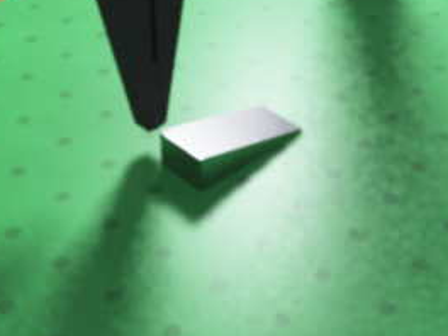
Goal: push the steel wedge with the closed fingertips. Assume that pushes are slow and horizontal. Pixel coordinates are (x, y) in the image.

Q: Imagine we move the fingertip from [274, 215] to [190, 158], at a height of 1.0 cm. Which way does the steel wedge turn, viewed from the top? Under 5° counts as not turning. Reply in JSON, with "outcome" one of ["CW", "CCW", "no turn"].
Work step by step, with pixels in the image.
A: In the image, it goes mostly left.
The center of mass is at [220, 144].
The push's line passes below the center of mass.
Pushing left, below the center of mass, turns it clockwise.
Answer: {"outcome": "CW"}
